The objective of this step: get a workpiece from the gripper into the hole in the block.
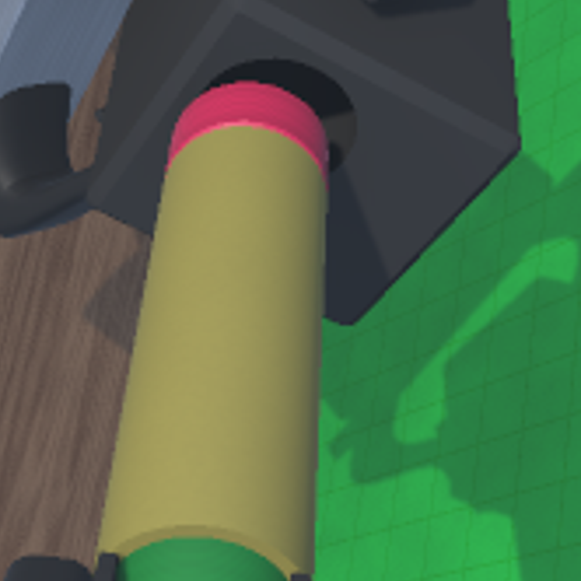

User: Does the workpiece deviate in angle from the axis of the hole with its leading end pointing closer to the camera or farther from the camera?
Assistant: farther
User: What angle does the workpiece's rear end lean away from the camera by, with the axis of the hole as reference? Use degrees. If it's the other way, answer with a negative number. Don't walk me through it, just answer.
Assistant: -7
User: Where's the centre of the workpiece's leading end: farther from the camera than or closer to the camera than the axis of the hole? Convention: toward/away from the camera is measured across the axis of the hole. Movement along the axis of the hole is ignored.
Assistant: farther
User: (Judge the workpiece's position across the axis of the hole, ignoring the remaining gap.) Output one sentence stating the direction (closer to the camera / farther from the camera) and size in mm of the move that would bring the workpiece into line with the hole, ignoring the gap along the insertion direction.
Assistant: Move it 1.4 mm closer to the camera.
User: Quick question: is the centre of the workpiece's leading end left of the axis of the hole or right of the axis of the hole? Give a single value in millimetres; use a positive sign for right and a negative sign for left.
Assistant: -2.7
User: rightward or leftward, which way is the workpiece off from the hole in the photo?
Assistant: leftward
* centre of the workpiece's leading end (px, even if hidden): [250, 146]
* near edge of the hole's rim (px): [281, 59]
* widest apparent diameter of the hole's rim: 164 px
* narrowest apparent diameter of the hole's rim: 129 px
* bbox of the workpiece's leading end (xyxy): [181, 86, 319, 204]
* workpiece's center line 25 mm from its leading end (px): [236, 272]
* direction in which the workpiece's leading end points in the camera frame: [0.07, -0.61, 0.79]
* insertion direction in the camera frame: [0.08, -0.70, 0.71]
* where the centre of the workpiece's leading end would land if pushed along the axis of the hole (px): [251, 132]
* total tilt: 7°
